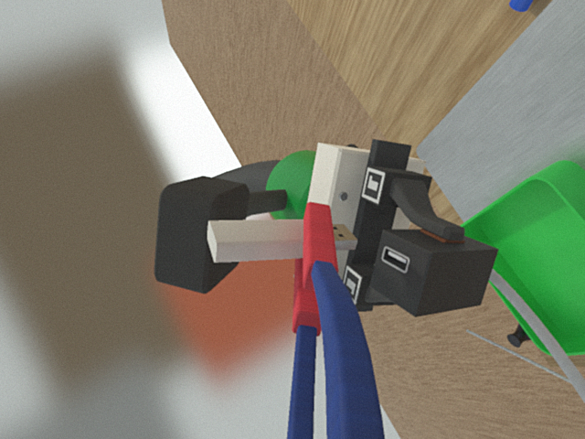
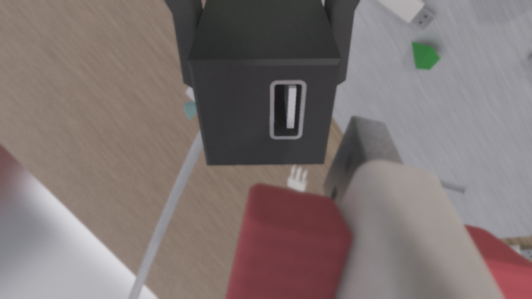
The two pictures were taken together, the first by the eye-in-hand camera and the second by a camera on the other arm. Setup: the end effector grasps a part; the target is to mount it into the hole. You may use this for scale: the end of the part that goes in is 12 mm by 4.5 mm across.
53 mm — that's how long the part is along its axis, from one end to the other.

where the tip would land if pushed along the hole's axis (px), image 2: [330, 77]
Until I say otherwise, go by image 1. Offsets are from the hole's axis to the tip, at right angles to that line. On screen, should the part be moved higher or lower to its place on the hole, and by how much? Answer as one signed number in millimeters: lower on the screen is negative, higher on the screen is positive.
-10 mm
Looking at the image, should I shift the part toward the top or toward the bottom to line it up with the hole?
Shift it toward the bottom of the image.
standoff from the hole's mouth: 20 mm
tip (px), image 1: [349, 236]
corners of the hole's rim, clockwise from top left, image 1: [385, 247], [408, 259], [405, 271], [382, 259]
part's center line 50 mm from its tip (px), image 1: [221, 240]
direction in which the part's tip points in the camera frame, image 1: [0.93, -0.01, 0.37]
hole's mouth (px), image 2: [287, 111]
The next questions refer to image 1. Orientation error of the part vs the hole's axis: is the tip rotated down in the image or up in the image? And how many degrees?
0°
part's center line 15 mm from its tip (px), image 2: [374, 244]
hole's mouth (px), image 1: [395, 259]
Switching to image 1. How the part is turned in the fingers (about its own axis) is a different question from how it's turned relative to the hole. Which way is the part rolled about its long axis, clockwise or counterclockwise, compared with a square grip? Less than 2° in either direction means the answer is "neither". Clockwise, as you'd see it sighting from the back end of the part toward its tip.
neither
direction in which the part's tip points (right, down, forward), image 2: [0.06, -0.57, 0.82]
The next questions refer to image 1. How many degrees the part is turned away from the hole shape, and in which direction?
12° clockwise
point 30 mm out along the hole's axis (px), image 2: [300, 255]
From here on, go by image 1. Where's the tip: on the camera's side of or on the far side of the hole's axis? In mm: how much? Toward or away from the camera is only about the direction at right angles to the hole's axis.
far side, 4 mm
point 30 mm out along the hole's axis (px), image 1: [336, 263]
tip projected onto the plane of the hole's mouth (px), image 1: [386, 235]
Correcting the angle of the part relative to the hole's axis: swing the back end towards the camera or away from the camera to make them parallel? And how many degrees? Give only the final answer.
towards, 10°
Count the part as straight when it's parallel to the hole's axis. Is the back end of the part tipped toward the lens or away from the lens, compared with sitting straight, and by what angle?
Away from the lens, 10°
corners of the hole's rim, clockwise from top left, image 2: [274, 84], [302, 83], [298, 136], [273, 136]
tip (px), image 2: [351, 155]
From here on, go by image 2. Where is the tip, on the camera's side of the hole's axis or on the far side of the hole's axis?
camera's side
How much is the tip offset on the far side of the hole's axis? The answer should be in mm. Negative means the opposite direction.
-6
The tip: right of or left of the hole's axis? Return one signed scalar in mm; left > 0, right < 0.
-9
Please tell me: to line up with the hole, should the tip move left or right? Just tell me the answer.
left
